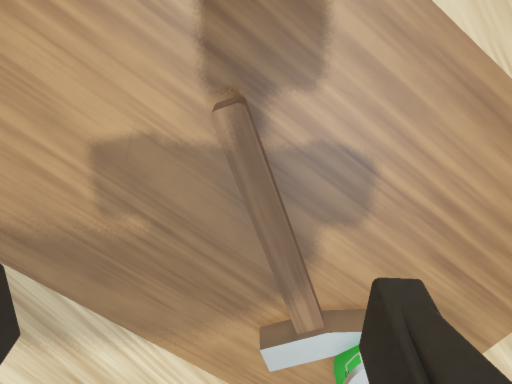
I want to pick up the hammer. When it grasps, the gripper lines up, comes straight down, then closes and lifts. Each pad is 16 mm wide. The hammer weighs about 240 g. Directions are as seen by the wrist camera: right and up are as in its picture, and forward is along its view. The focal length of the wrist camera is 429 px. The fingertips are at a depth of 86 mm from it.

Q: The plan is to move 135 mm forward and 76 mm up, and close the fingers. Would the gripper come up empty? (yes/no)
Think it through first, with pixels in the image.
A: Open fingertips: (162, 85) and (298, 92)
Their height above the table: 5 mm
Way in: clear.
The fingers overlap it by 11 mm from their tips.
They meet a corner or a slope.
That's too steep for friction to hold.
Answer: yes
